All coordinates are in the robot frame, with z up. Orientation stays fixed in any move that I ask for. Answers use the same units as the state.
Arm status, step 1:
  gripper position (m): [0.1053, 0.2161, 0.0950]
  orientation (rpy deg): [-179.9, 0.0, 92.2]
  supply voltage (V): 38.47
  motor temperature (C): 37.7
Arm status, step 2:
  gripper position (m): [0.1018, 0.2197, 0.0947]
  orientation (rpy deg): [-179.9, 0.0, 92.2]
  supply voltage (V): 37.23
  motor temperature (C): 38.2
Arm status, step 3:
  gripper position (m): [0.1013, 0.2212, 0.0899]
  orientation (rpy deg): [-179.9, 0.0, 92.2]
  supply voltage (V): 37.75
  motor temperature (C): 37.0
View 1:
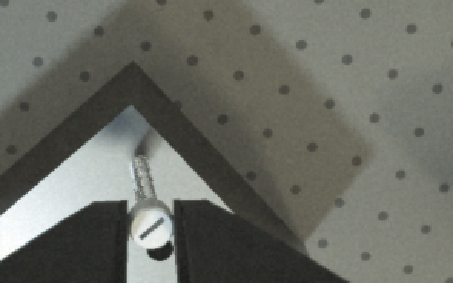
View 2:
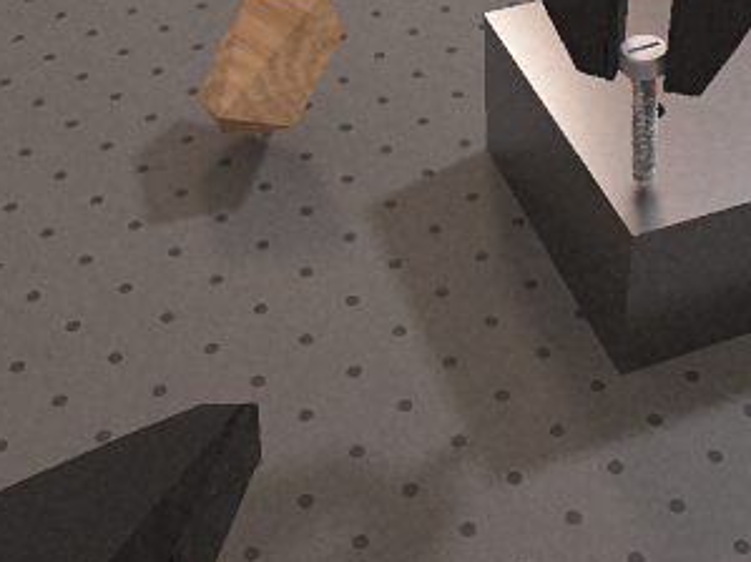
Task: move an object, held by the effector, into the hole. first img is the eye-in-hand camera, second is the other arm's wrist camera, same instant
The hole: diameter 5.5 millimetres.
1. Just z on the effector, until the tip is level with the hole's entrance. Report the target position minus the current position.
[0.0000, 0.0000, -0.0018]
